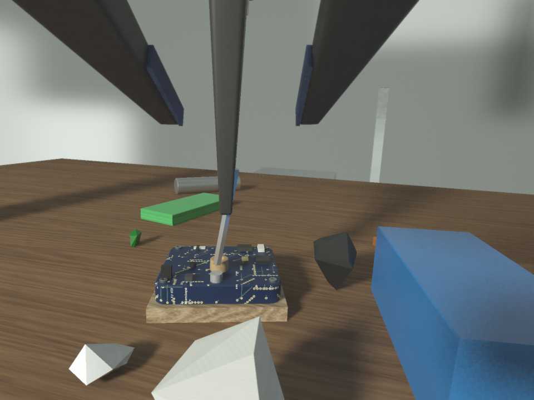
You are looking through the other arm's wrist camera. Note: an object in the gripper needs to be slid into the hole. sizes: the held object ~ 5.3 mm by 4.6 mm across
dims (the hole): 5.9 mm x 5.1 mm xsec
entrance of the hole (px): (219, 258)
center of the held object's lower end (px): (216, 263)
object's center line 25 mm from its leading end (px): (224, 225)
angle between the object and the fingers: 9.7°
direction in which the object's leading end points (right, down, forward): [-0.21, 0.96, 0.20]
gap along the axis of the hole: 1.6 mm
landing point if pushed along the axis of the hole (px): (216, 266)
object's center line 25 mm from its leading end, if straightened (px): (217, 224)
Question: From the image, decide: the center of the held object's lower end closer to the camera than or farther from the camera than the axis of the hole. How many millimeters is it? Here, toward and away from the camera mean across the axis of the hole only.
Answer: 12.6 mm closer
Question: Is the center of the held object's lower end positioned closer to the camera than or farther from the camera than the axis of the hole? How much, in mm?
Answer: 12.6 mm closer
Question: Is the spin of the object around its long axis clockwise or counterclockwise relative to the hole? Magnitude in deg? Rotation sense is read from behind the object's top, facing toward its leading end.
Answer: Hard to tell from this view: probably between 26.0° clockwise and 27.0° counterclockwise. A closer look or another angle would help.
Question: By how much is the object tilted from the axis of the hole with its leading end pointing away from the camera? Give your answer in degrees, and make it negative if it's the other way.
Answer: 1.4
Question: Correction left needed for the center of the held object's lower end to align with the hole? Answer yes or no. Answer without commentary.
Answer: no
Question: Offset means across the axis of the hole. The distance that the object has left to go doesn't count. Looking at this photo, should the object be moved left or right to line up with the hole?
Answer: It should be moved right.
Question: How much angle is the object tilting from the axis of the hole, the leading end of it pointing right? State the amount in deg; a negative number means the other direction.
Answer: -9.6
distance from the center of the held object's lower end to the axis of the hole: 12.7 mm
